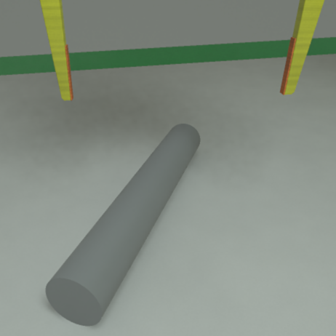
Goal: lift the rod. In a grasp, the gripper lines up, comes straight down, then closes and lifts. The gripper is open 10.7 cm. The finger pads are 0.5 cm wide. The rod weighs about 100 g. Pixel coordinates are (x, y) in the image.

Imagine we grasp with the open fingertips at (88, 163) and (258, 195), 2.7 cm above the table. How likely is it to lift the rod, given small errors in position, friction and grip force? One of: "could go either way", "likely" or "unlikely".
unlikely
